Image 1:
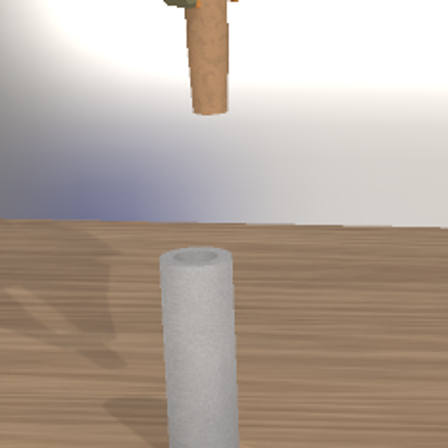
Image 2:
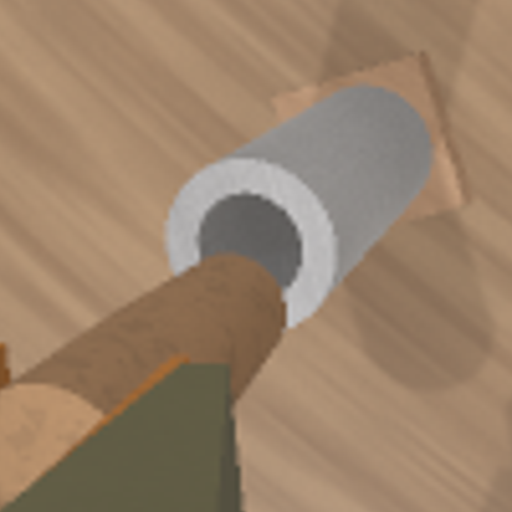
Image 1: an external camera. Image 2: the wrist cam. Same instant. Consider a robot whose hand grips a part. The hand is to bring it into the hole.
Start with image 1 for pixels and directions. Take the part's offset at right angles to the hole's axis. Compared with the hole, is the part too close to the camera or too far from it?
Too far

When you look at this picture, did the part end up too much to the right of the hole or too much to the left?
right

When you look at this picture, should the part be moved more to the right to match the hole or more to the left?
left
